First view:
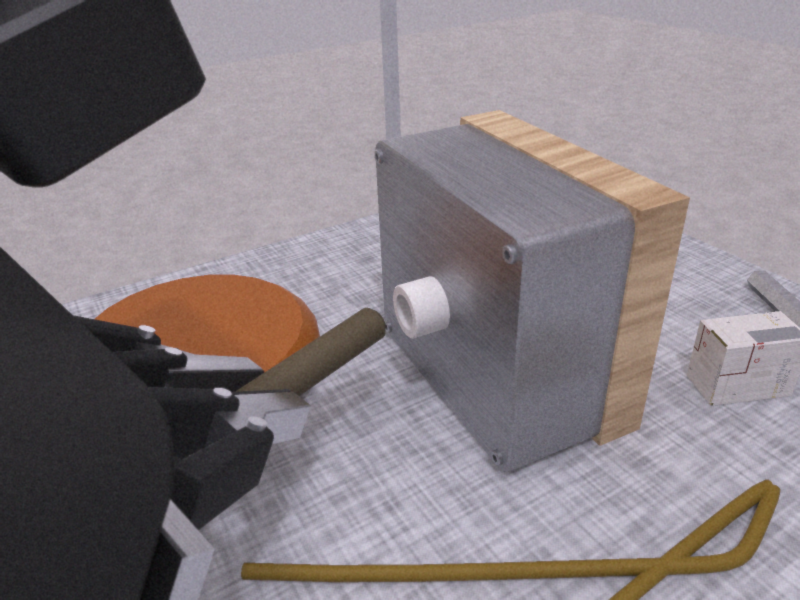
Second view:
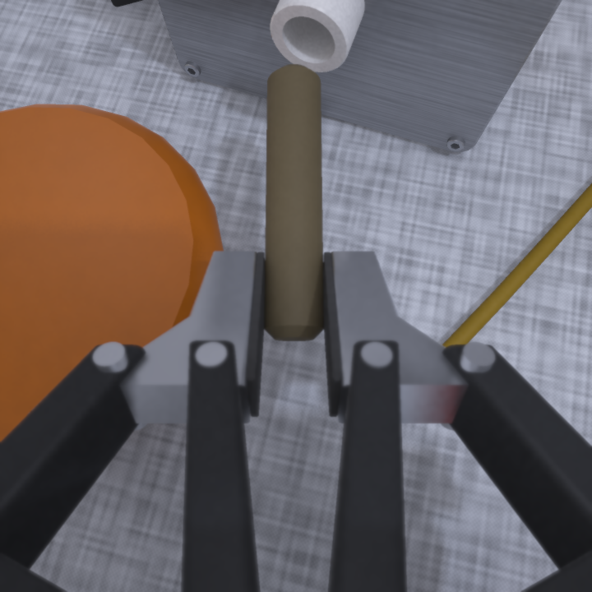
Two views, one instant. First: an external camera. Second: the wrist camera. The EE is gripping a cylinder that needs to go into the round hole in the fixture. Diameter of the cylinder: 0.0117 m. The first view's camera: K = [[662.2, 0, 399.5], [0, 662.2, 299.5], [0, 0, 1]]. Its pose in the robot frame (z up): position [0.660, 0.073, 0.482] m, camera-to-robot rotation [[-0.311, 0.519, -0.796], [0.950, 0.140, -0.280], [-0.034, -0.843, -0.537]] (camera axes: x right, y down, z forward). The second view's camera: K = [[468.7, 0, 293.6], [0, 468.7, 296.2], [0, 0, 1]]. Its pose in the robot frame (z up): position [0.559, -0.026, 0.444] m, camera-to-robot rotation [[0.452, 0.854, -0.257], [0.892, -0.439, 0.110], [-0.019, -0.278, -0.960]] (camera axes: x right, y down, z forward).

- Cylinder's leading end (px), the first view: (377, 320)
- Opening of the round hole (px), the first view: (404, 312)
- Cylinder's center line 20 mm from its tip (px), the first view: (331, 351)
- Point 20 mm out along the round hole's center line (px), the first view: (348, 328)
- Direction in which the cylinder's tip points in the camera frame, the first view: [0.70, -0.47, 0.53]
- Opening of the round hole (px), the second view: (308, 41)
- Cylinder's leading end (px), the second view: (294, 76)
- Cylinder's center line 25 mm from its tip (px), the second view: (294, 182)
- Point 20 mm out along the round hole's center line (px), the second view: (278, 113)
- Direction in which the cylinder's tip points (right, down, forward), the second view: [0.00, -0.98, 0.20]
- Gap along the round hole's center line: 10 mm
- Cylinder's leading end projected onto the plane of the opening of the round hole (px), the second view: (308, 41)
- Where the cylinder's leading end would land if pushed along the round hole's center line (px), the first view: (404, 312)
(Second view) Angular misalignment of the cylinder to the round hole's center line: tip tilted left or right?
Left
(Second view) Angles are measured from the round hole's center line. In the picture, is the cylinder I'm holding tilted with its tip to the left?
Yes
